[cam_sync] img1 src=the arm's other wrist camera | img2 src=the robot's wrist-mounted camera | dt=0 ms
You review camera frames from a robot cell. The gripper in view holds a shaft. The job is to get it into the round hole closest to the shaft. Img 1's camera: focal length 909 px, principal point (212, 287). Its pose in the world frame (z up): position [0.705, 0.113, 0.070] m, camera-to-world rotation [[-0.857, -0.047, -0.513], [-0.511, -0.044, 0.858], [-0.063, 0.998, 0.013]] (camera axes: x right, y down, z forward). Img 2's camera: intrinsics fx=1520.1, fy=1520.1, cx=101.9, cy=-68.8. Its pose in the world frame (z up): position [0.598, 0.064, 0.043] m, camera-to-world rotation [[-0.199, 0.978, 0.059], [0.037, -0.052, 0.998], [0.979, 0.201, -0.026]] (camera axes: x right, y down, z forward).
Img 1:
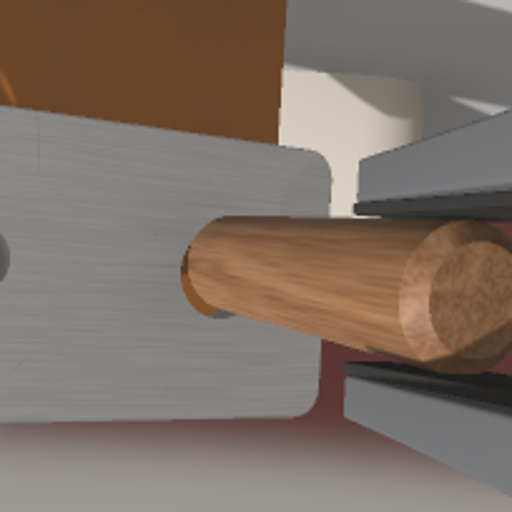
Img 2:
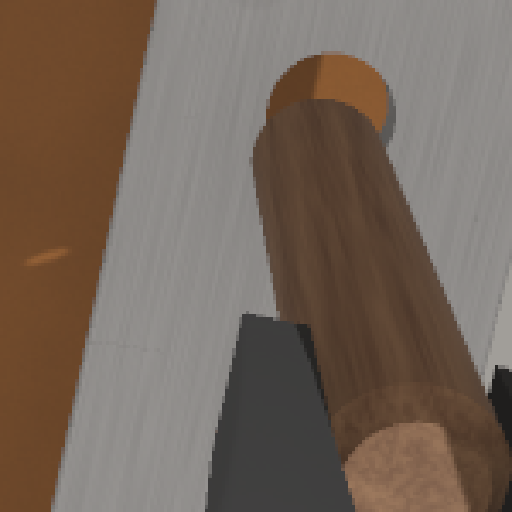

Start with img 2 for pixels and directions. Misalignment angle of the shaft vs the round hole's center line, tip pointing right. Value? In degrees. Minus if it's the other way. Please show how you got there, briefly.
Tip at (316, 154)
50 mm back along its center line: (382, 381)
If it were straight, that would be at (371, 306)
The difference has a component of 13.1 px right
At about 12.16 px/mm, that's 13.1 / 12.16 = 1.1 mm
Its rear end leans asin(1.1 / 50) = 1° that way, so its tip points left
Answer: -1

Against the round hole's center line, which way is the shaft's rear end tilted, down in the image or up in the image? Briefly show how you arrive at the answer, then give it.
Tip at (316, 154)
50 mm back along its center line: (382, 381)
If it were straight, that would be at (371, 306)
The difference has a component of 77.0 px down in the image
At about 11.66 px/mm, that's 77.0 / 11.66 = 6.6 mm
Its rear end leans asin(6.6 / 50) = 8° that way, so its tip points up in the image
Answer: down

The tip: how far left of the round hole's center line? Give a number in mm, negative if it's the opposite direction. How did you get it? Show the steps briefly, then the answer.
Tip at (316, 154), round hole at (331, 116)
Gap along the axis ≈ 7.9 mm
Pushed straight in, it lands at (310, 138)
Its miss has a component of 20.5 px left
Scale that way ≈ 8.36 px/mm
Offset = 20.5 / 8.36 = 2.5 mm
Answer: +2.5

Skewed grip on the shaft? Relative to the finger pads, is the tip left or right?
left

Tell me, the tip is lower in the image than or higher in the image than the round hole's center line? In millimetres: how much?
2.7 mm lower
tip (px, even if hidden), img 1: (228, 262)
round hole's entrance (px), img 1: (221, 273)
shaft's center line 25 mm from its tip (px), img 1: (295, 272)
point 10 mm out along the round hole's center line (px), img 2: (339, 136)
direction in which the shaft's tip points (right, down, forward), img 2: [0.03, -0.23, 0.97]
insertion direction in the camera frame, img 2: [0.05, -0.10, 0.99]
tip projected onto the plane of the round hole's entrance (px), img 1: (205, 261)

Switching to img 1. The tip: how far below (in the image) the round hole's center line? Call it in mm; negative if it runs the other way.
-1.9
